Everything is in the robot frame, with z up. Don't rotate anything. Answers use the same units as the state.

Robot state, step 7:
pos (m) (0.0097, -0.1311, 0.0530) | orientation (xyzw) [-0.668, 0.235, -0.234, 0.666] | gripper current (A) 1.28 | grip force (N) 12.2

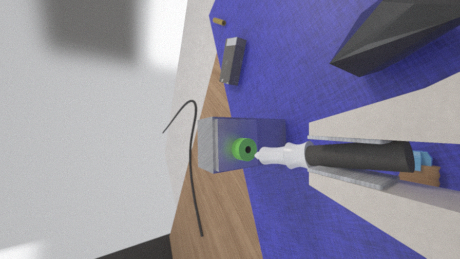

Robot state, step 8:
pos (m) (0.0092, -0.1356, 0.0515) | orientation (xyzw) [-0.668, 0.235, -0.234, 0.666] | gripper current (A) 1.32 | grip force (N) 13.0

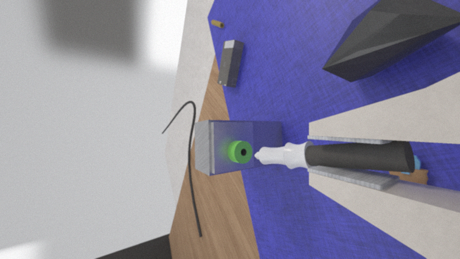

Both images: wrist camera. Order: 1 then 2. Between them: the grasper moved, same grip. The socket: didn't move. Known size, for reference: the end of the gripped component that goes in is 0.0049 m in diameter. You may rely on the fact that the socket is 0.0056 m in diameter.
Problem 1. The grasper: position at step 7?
(0.0097, -0.1311, 0.0530)
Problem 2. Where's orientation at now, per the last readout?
[-0.668, 0.235, -0.234, 0.666]
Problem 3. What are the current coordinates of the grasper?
(0.0092, -0.1356, 0.0515)
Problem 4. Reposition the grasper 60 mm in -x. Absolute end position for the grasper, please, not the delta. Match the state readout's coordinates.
(-0.0508, -0.1356, 0.0515)
